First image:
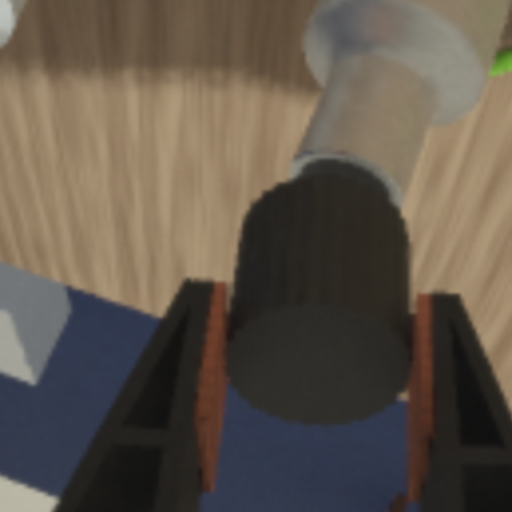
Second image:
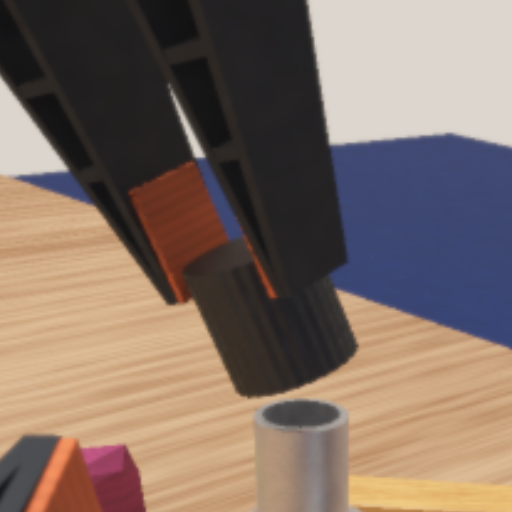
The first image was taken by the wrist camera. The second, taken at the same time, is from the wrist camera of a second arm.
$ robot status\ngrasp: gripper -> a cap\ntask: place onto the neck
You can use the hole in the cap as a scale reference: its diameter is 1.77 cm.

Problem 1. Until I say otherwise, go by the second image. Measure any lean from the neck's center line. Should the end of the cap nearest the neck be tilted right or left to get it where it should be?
left
